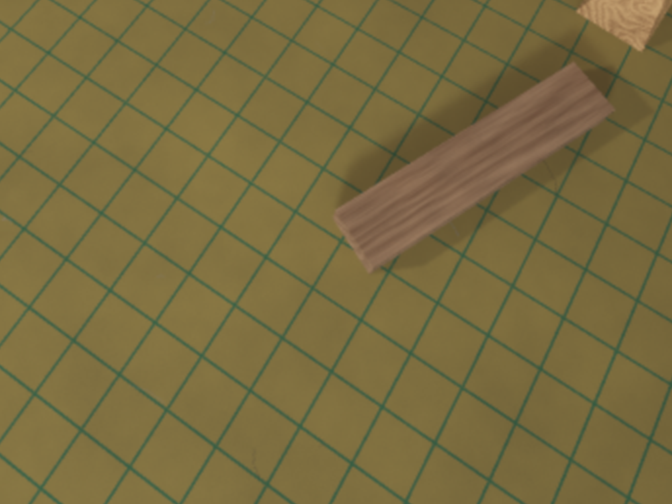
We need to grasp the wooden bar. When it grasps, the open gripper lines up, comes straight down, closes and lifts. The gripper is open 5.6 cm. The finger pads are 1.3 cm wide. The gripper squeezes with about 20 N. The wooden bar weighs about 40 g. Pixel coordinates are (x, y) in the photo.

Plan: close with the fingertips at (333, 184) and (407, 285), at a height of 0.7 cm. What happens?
It's held firmly, and lifts cleanly.
